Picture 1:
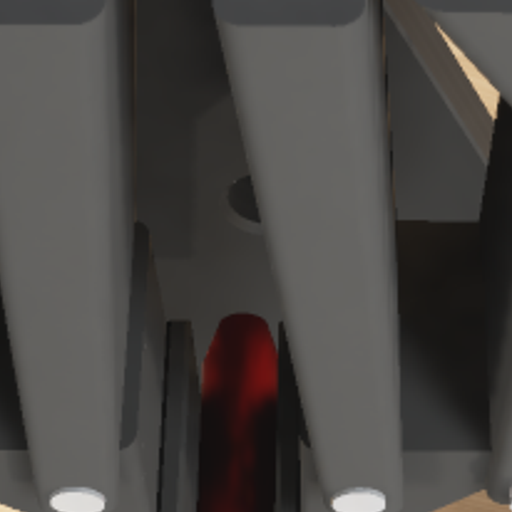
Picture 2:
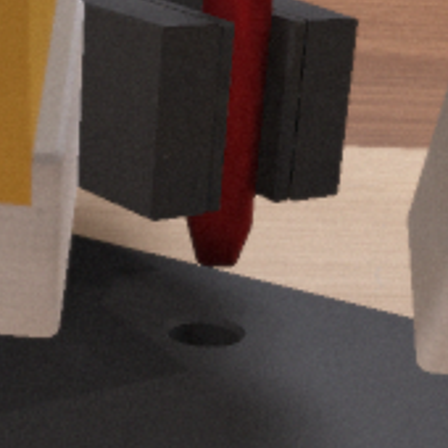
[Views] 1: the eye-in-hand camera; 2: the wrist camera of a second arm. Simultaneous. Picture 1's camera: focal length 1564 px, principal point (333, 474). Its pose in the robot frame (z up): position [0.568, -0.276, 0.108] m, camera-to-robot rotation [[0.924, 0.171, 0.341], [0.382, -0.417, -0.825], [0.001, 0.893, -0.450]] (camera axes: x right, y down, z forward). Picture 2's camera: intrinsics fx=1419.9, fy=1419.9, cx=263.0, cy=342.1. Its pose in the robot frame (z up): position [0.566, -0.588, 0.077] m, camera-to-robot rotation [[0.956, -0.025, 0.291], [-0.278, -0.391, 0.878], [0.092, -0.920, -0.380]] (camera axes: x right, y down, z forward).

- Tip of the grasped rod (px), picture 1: (243, 326)
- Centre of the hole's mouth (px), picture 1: (272, 205)
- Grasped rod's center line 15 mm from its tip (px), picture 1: (240, 445)
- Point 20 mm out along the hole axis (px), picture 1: (268, 358)
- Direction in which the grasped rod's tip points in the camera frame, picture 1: [0.00, -0.89, 0.45]
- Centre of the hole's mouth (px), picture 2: (203, 330)
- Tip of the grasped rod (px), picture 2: (216, 261)
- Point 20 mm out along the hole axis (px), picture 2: (215, 193)
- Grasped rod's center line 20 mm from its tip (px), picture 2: (228, 113)
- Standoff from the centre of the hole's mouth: 12.6 mm
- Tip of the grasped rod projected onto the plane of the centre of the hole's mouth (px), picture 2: (208, 347)
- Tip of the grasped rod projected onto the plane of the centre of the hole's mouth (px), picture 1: (246, 233)

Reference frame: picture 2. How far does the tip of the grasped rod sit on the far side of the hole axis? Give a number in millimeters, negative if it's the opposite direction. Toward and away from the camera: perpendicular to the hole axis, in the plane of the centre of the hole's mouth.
-6.2
